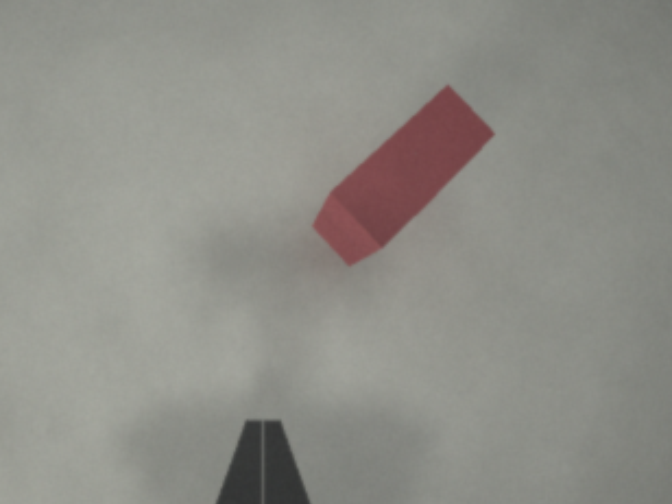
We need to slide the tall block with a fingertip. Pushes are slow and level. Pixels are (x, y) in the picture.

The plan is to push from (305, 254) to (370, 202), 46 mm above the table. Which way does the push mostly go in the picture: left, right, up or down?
right

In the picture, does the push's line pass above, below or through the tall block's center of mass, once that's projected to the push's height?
Through it

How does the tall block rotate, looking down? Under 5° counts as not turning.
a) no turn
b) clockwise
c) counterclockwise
a
